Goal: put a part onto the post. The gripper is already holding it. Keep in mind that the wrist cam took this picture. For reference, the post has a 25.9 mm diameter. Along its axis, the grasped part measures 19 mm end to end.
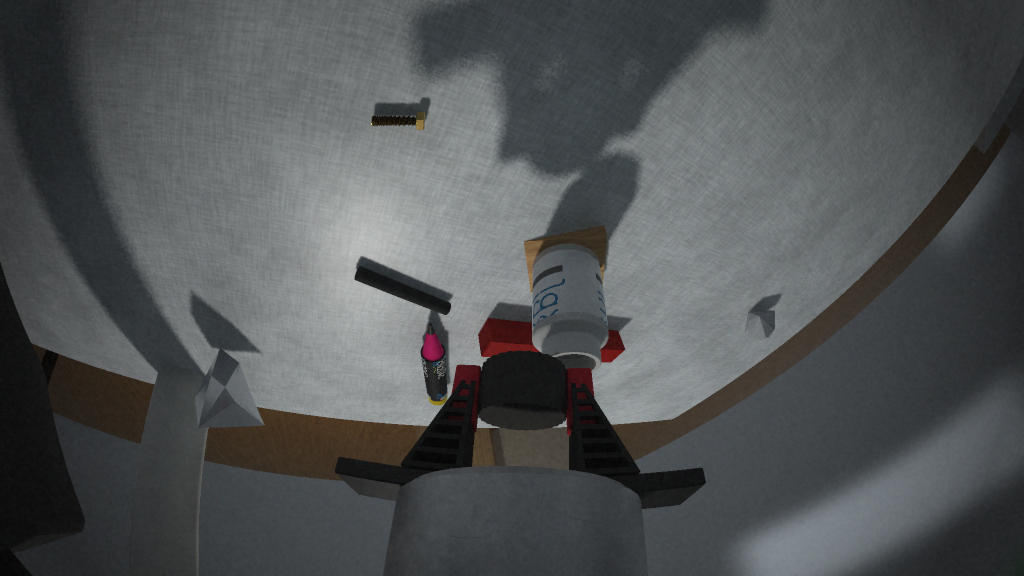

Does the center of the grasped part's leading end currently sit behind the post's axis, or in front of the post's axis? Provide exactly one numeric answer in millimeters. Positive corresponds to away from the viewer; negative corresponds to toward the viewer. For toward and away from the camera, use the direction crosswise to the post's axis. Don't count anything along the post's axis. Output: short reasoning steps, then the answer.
Leading end at (524, 370), post at (571, 365)
Gap along the axis ≈ 9.2 mm
Pushed straight on, it lands at (524, 349)
Its miss has a component of 17.3 px toward the viewer
Scale that way ≈ 1.12 px/mm
Offset = 17.3 / 1.12 = 15.4 mm
Answer: -15.4
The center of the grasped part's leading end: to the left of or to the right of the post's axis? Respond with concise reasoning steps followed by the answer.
Leading end at (524, 370), post at (571, 365)
Gap along the axis ≈ 9.2 mm
Pushed straight on, it lands at (524, 349)
Its miss has a component of 46.8 px to the left
Scale that way ≈ 2.44 px/mm
Offset = 46.8 / 2.44 = 19.2 mm
Answer: left
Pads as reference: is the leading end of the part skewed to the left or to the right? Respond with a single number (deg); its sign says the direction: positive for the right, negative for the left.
1
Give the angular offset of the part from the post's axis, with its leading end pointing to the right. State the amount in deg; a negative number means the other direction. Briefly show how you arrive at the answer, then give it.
Leading end at (524, 370)
10 mm back along its center line: (522, 394)
If it were straight, that would be at (523, 394)
The difference has a component of 0.3 px to the left
At about 2.71 px/mm, that's 0.3 / 2.71 = 0.1 mm
Its tail end leans asin(0.1 / 10) = 1° that way, so its leading end points to the right
Answer: 1
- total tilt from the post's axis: 1°
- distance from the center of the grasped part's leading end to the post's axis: 24.6 mm
